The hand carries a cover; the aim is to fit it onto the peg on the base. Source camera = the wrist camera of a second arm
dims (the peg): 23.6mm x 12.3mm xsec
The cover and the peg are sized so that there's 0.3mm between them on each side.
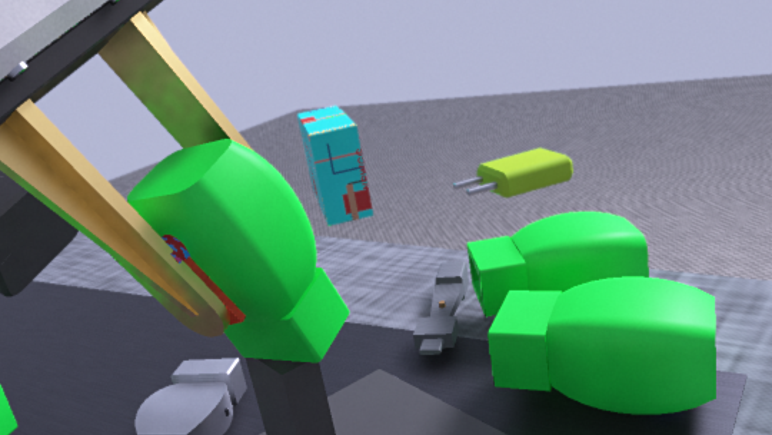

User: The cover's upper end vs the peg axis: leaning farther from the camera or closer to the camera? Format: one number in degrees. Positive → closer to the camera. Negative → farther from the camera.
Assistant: 9.5
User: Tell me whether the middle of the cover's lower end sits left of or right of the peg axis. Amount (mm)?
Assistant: Right, 6.0 mm
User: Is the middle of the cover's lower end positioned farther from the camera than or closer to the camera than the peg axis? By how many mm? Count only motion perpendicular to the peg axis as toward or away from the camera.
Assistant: Closer, 0.9 mm
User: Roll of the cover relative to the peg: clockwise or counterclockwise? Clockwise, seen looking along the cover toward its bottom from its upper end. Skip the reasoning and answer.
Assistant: Counterclockwise
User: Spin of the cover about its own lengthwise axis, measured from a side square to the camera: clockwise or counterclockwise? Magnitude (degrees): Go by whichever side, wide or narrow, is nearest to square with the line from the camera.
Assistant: Counterclockwise, 35.4°
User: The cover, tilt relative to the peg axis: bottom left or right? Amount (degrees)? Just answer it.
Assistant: Right, 18.1°
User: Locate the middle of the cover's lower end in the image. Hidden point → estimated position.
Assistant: (295, 334)
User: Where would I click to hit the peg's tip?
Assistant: (279, 353)
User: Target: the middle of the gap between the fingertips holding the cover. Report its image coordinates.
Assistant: (257, 280)
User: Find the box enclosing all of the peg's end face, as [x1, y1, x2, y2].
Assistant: [243, 333, 317, 375]
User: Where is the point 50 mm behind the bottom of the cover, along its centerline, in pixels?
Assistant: (201, 202)
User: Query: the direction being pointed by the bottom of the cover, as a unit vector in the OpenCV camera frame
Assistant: [0.47, 0.73, 0.49]
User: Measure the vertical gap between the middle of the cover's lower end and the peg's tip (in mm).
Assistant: 4.9 mm
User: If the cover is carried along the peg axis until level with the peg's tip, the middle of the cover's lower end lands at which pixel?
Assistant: (299, 349)
